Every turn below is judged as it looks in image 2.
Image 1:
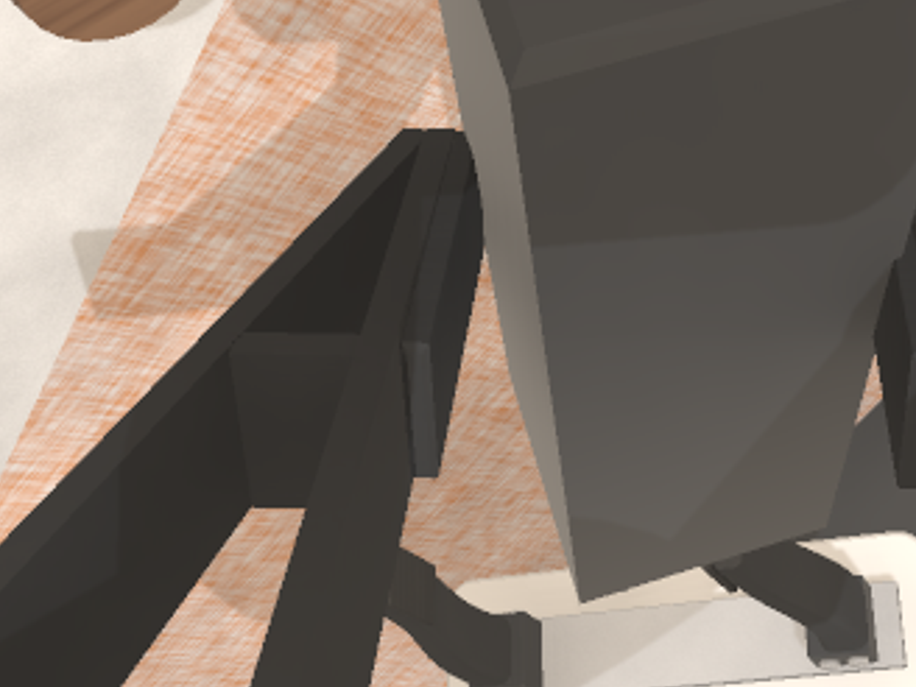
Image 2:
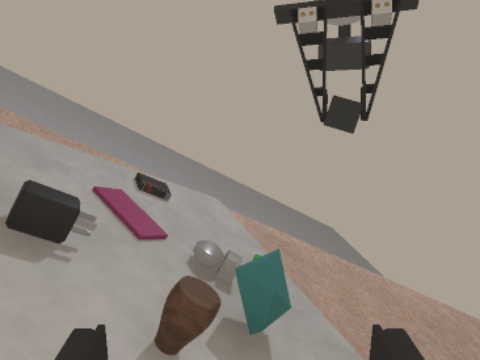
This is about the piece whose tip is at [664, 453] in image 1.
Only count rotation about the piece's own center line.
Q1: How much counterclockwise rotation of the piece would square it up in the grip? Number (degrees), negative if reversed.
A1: +19
